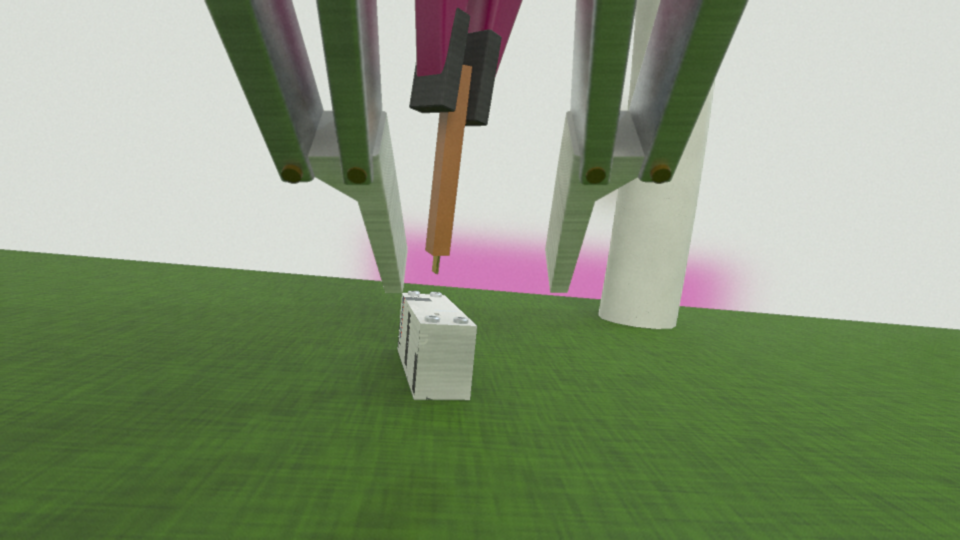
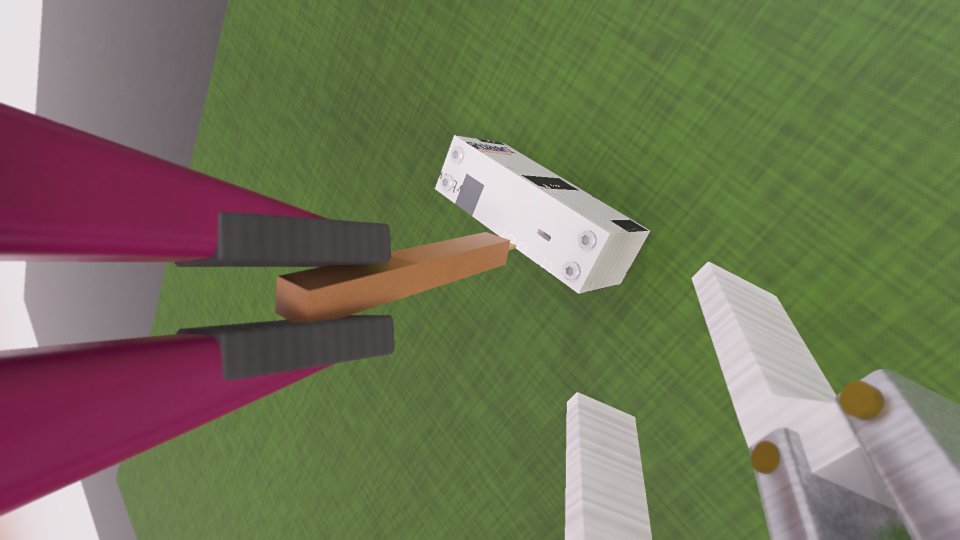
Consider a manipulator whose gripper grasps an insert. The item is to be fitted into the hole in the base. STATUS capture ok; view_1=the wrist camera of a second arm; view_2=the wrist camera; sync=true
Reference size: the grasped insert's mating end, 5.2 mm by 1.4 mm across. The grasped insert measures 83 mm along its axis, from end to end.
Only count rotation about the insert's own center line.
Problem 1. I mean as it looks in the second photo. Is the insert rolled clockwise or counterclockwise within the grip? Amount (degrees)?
clockwise, 21.0°
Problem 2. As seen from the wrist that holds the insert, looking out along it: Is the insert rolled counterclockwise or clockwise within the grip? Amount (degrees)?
clockwise, 21.0°
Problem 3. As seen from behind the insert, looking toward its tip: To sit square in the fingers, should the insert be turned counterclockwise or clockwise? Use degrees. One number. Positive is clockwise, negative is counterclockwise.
-21.0
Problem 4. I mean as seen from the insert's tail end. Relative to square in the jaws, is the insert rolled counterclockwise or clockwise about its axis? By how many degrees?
clockwise, 21.0°
